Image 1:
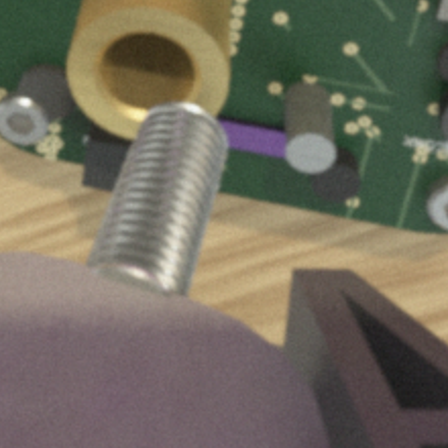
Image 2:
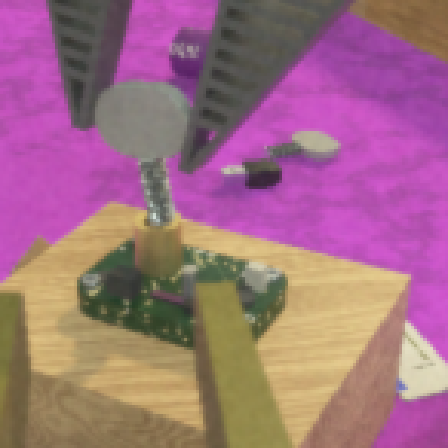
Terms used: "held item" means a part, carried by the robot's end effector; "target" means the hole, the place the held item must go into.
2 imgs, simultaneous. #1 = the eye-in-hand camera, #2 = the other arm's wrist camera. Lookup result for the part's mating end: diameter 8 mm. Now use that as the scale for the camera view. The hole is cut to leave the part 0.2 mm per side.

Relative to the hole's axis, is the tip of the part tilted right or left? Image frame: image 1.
Right
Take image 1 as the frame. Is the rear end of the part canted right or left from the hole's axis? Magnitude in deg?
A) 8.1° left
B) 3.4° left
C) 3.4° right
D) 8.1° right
A
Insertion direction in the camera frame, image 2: [0.03, 0.87, 0.50]
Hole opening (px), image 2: (157, 219)
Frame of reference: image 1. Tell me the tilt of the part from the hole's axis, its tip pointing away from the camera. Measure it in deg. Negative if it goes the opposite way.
-1.0
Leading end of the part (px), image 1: (183, 137)
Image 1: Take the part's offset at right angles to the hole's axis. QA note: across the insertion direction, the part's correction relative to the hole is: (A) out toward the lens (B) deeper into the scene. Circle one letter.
A
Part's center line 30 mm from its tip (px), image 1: (94, 409)
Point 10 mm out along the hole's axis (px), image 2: (156, 189)
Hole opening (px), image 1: (146, 76)
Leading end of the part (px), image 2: (162, 220)
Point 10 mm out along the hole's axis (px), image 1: (136, 146)
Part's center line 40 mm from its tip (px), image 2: (138, 89)
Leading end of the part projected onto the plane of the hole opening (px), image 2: (162, 227)
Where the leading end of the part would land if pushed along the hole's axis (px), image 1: (185, 119)
